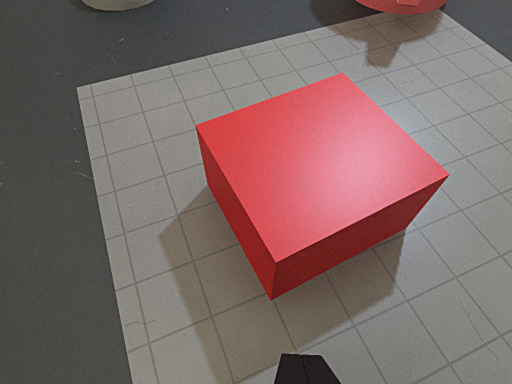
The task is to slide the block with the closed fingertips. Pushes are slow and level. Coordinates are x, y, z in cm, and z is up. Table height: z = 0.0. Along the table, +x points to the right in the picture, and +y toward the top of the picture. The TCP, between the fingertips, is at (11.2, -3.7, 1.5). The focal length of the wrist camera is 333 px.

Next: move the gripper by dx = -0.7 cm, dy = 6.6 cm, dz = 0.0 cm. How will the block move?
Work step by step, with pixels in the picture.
The push goes from (299, 375) to (270, 190).
In the picture, it goes mostly up.
The center of mass is at (308, 180). Projected to the push's height, it's at (307, 186).
The push's line passes left of the center of mass.
Pushing up, left of the center of mass, turns it clockwise.
Answer: It slides, and turns clockwise by about 30° (seen from above).
